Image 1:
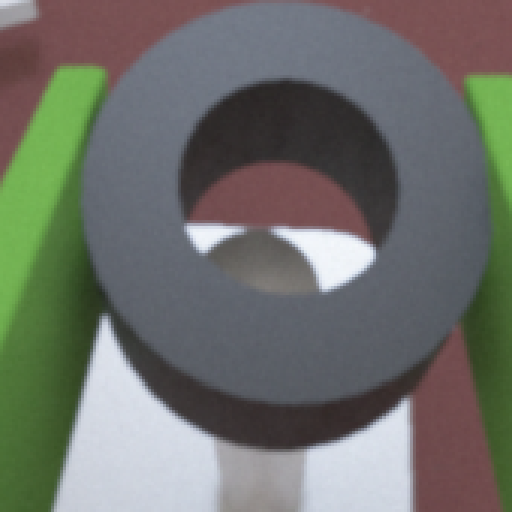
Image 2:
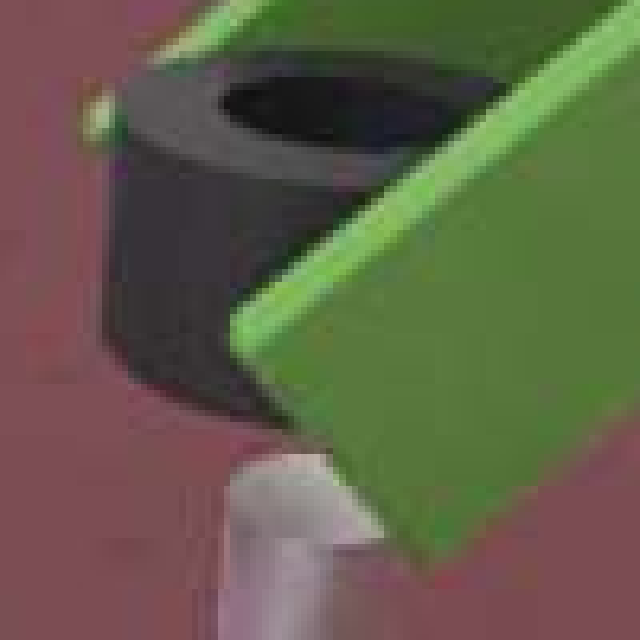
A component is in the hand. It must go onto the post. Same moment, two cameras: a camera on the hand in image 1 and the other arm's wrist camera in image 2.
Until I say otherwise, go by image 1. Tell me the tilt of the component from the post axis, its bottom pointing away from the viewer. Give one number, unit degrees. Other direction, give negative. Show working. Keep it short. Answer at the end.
Bottom at (277, 254)
10 mm back along its center line: (285, 199)
If it were straight, that would be at (277, 197)
The difference has a component of 2.1 px toward the viewer
At about 16.04 px/mm, that's 2.1 / 16.04 = 0.1 mm
Its rear end leans asin(0.1 / 10) = 1° that way, so its bottom points away from the viewer
Final answer: 1
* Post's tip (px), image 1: (254, 296)
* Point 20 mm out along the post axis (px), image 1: (249, 191)
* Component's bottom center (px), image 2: (321, 342)
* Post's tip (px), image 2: (319, 497)
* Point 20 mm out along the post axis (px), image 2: (354, 160)
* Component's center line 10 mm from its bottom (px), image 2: (337, 168)
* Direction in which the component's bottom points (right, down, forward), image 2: [-0.05, 0.91, 0.41]
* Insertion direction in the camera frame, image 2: [-0.05, 0.89, 0.45]
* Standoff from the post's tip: 8.7 mm
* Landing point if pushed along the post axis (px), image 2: (307, 483)
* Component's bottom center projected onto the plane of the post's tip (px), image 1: (277, 295)
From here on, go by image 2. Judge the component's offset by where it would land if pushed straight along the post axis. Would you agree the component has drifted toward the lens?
No
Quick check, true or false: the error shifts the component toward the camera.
False
